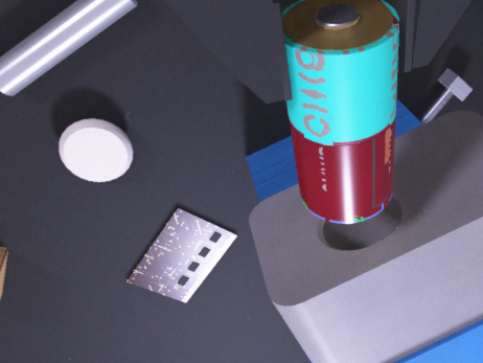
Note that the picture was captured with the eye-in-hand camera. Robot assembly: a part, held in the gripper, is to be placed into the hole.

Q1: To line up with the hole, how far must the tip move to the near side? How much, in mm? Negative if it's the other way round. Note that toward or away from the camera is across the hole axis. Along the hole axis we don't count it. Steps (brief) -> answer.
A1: Tip at (346, 190), hole at (360, 217)
Gap along the axis ≈ 26.2 mm
Pushed straight in, it lands at (373, 253)
Its miss has a component of 38.8 px to the near side
Scale that way ≈ 1.97 px/mm
Offset = 38.8 / 1.97 = 19.7 mm
Answer: -19.7

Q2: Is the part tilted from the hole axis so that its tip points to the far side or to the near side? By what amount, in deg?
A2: 12° to the far side

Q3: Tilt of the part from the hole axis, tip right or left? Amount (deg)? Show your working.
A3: Tip at (346, 190)
50 mm back along its center line: (337, 19)
If it were straight, that would be at (274, 18)
The difference has a component of 56.0 px right
At about 4.66 px/mm, that's 56.0 / 4.66 = 12.0 mm
Its tail end leans asin(12.0 / 50) = 14° that way, so its tip points left
Answer: 14° left
